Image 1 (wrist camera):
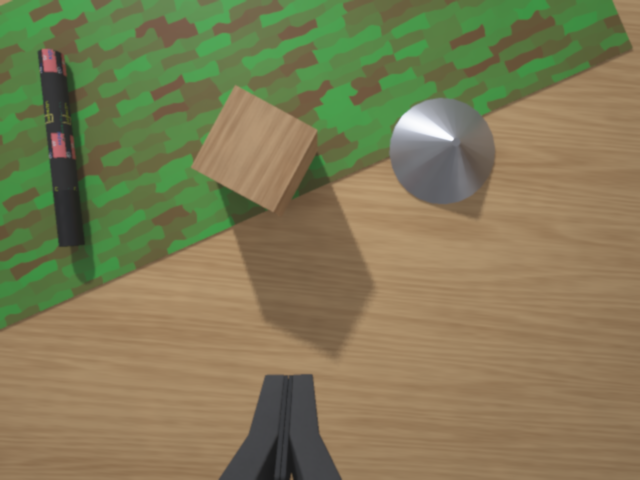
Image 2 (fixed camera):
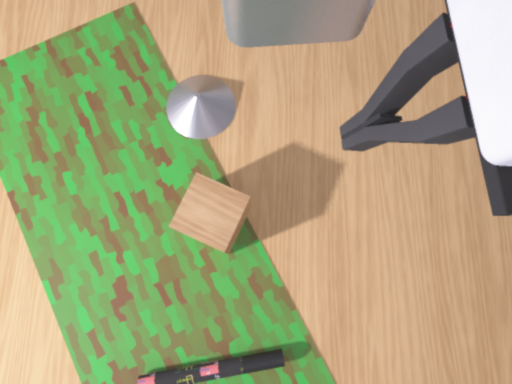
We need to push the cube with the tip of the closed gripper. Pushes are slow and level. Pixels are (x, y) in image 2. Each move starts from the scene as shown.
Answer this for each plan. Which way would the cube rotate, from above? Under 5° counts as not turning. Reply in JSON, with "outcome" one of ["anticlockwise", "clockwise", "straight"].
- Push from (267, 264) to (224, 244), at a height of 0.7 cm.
{"outcome": "clockwise"}
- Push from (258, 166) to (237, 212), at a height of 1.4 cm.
{"outcome": "clockwise"}
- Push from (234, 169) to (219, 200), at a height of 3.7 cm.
{"outcome": "straight"}
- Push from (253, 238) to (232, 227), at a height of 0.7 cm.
{"outcome": "straight"}
